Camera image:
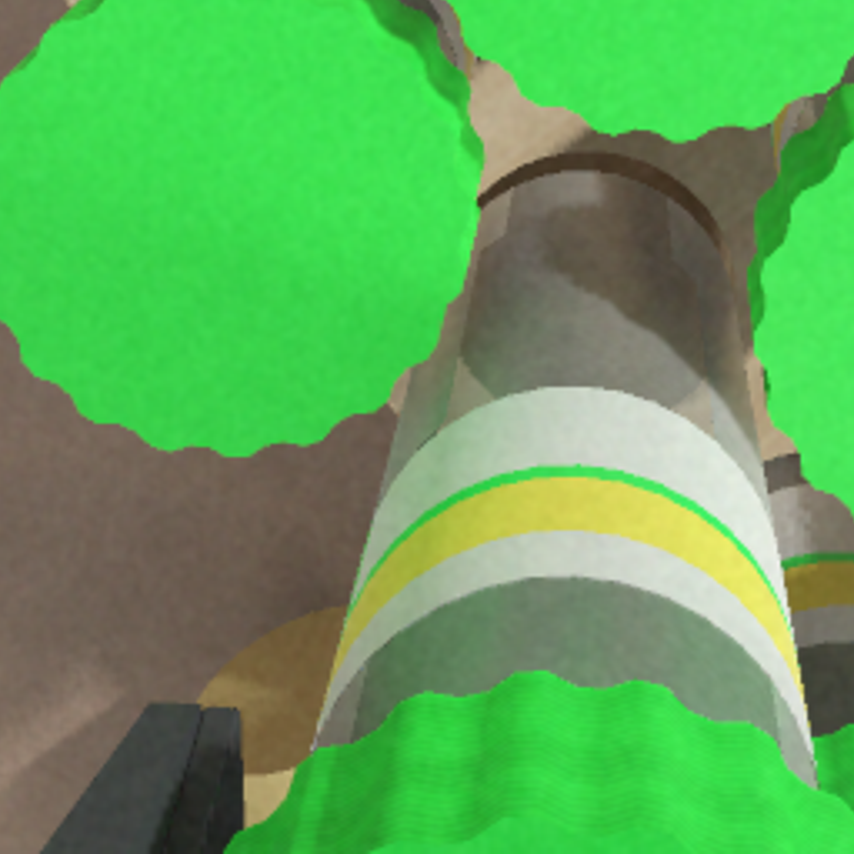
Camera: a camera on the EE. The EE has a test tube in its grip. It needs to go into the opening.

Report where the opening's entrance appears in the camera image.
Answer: (588,292)

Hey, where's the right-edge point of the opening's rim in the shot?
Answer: (735,305)

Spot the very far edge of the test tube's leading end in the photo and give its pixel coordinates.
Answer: (571,453)

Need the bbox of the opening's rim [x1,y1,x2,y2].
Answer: [441, 151, 736, 430]

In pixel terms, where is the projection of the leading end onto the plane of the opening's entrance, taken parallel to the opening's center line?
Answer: (588,253)

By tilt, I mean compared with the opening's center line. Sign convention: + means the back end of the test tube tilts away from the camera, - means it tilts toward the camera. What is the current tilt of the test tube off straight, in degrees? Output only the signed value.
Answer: -6

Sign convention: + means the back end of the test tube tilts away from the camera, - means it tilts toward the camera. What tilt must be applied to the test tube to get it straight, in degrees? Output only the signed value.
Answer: +6

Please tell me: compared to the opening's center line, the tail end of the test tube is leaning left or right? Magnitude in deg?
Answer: 1° right

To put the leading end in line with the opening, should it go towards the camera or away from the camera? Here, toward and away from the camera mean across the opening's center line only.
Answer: away

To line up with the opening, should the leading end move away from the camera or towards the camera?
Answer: away

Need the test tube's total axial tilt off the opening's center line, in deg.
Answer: 6
